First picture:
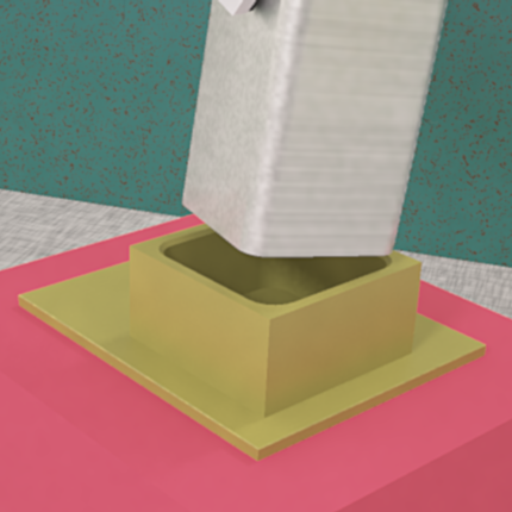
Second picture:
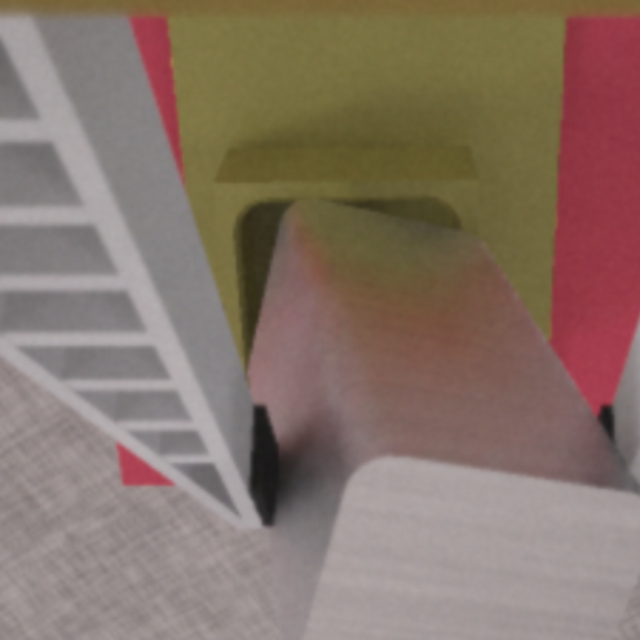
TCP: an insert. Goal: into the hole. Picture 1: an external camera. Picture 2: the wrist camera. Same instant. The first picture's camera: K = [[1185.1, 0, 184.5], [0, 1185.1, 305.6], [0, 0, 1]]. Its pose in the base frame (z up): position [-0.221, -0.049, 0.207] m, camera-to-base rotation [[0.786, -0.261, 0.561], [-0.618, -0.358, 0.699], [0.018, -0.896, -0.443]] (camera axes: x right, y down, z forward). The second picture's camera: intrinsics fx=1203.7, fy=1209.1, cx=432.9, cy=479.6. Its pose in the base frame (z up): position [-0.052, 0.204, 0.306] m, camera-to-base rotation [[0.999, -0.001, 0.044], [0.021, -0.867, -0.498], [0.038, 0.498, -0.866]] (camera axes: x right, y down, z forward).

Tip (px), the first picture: (284, 225)
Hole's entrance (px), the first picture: (274, 253)
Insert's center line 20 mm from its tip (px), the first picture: (301, 136)
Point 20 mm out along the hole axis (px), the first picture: (279, 166)
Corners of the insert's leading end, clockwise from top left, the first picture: (175, 198), (315, 199), (401, 255), (248, 257)
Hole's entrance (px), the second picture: (350, 306)
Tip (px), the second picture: (367, 315)
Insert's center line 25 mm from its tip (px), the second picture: (389, 378)
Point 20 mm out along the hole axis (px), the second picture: (348, 351)
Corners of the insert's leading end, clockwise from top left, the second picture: (287, 192), (495, 238), (437, 424), (242, 391)
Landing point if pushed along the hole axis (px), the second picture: (367, 303)
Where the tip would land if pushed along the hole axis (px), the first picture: (283, 249)

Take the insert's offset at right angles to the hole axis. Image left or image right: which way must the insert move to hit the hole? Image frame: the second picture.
Image left

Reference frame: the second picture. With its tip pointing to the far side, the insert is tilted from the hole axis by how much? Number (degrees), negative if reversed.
0

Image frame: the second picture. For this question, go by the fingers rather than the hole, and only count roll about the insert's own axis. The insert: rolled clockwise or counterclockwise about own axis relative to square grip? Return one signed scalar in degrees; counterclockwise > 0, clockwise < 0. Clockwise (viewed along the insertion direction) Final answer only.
-16

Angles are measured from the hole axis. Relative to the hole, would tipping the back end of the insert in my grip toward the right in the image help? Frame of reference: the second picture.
No

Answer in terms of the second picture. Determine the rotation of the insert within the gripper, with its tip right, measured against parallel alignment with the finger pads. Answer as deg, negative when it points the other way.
-11

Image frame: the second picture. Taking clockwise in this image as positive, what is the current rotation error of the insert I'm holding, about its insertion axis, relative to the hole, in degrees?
+16°

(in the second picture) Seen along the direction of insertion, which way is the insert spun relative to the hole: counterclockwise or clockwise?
It's spun clockwise.

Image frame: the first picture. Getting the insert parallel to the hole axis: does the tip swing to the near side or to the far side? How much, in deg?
Far side, 5°

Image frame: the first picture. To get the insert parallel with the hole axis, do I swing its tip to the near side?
No

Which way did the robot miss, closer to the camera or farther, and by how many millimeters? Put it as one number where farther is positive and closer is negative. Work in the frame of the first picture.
+2.4 mm

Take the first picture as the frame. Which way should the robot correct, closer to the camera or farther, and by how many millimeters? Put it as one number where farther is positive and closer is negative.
-2.4 mm

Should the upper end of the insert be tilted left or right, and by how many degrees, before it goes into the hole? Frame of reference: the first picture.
Left, 7 degrees

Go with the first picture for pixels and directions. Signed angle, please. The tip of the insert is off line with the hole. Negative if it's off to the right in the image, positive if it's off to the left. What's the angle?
7°
